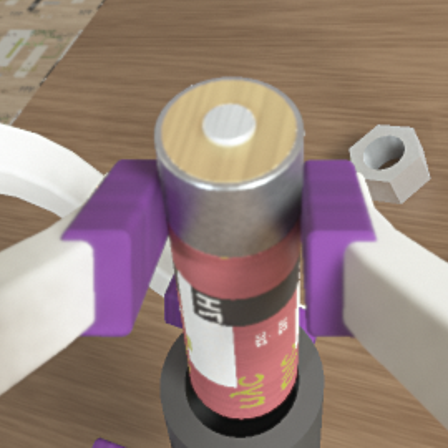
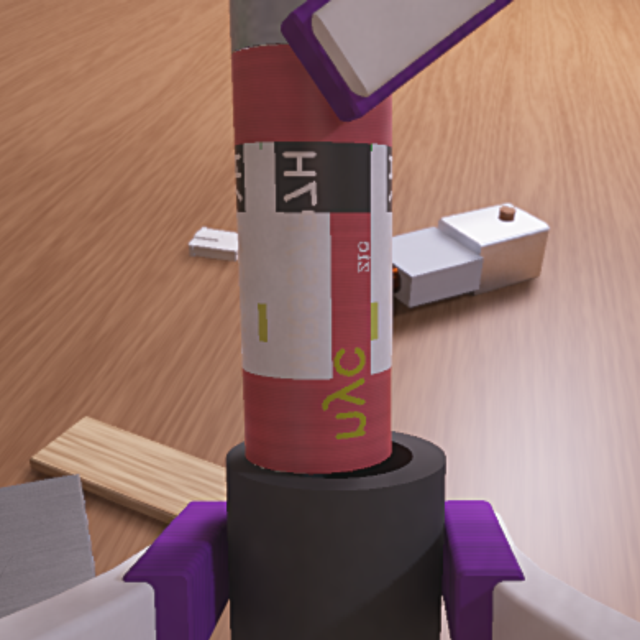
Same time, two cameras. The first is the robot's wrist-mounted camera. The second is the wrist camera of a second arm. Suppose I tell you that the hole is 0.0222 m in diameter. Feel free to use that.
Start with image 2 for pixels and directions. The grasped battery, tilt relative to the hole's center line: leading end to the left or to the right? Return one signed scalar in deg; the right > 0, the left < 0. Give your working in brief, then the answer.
Leading end at [318, 453]
50 mm back along its center line: [312, 88]
If it were straight, that would be at [317, 88]
The difference has a component of 5.1 px to the left
At about 7.62 px/mm, that's 5.1 / 7.62 = 0.7 mm
Its rear end leans asin(0.7 / 50) = 1° that way, so its leading end points to the right
Answer: +1
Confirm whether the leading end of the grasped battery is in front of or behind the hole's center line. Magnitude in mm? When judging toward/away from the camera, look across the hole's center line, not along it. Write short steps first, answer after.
Image 2: leading end at [318, 453], hole at [336, 454]
Image 1: leading end at [243, 366], hole at [242, 379]
Let g be the gap along the axis, d the offset away from image 2's camera, and s the offset to the right in image 2
s ≈ -2.6 mm
In image 2 it looks 0.1 mm out along the axis: 0.96 g + 0.29 d = 0.1
In image 1 it looks 0.5 mm across the axis (right is positive): 0.94 d - 0.35 s = 0.5
Solving: g = 0.2 mm, d = -0.4 mm
Answer: in front, 0.4 mm
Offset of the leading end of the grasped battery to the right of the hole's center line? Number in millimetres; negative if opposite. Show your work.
Leading end at [318, 453], hole at [336, 454]
Gap along the axis ≈ 0.3 mm
Pushed straight in, it lands at [318, 455]
Its miss has a component of 18.0 px to the left
Scale that way ≈ 6.92 px/mm
Offset = 18.0 / 6.92 = 2.6 mm
Answer: -2.6
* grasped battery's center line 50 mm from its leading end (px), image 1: [234, 213]
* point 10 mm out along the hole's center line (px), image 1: [240, 355]
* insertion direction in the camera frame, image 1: [0.00, 0.72, 0.70]
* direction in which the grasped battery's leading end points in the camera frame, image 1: [-0.01, 0.73, 0.69]
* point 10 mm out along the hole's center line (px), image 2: [337, 387]
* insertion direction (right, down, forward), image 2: [-0.02, 0.98, 0.22]
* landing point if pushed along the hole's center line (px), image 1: [243, 366]
